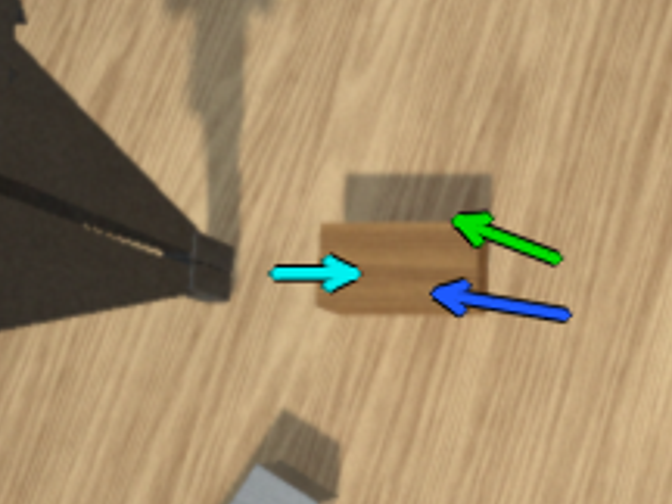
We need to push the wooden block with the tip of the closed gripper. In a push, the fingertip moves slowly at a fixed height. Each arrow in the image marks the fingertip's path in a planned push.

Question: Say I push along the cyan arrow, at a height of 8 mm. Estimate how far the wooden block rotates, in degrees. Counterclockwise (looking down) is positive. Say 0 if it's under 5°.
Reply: 0
